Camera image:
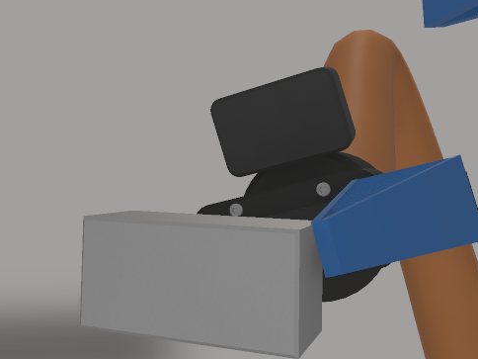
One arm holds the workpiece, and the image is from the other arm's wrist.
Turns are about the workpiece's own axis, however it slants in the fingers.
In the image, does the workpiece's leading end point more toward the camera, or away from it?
toward
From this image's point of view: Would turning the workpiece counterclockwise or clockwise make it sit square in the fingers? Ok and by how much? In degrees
15° counterclockwise
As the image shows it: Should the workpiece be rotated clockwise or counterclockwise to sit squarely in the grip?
counterclockwise
